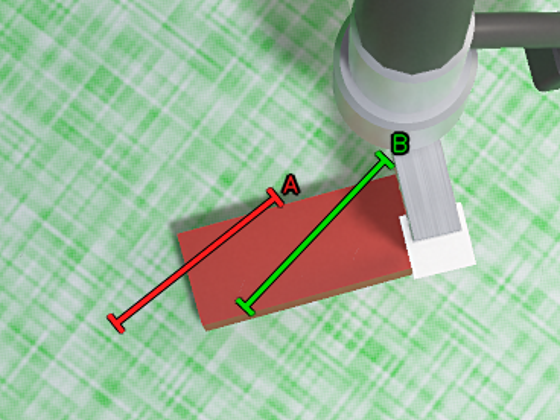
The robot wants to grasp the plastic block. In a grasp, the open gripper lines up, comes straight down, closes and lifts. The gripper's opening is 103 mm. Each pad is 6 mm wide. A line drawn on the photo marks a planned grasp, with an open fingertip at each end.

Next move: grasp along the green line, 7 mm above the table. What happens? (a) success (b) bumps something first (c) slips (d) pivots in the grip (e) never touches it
b
